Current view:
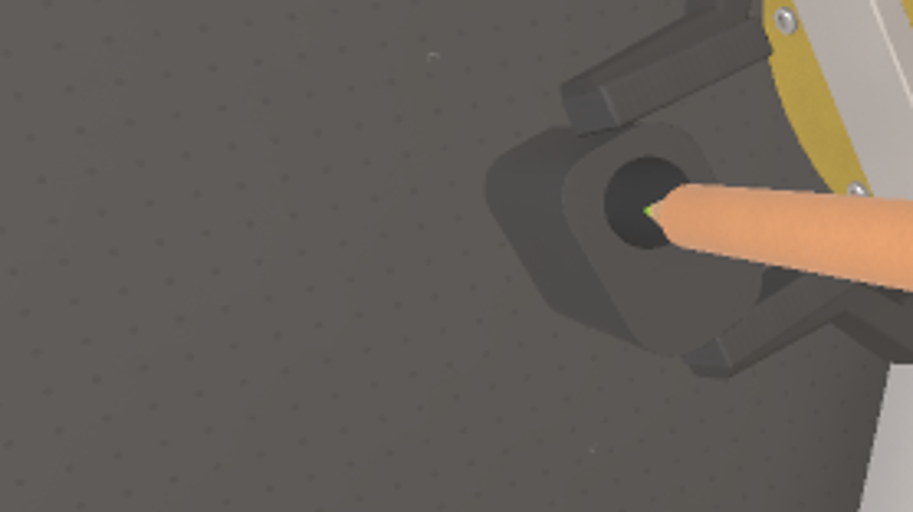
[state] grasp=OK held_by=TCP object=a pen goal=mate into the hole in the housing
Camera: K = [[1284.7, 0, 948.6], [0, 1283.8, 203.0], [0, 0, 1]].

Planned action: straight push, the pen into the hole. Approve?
Yes. It's lined up and straight, so guide it straight in.
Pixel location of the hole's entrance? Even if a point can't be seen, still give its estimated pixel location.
[649, 202]
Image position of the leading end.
[648, 210]
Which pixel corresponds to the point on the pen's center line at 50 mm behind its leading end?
[811, 231]
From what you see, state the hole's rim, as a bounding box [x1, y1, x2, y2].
[604, 156, 693, 248]
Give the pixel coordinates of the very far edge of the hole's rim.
[693, 208]
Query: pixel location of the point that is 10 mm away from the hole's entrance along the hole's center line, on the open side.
[675, 205]
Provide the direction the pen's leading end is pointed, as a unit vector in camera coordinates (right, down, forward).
[-0.53, -0.04, 0.85]
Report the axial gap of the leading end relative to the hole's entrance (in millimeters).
0.4 mm
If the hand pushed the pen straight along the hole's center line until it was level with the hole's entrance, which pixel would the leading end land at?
[647, 210]
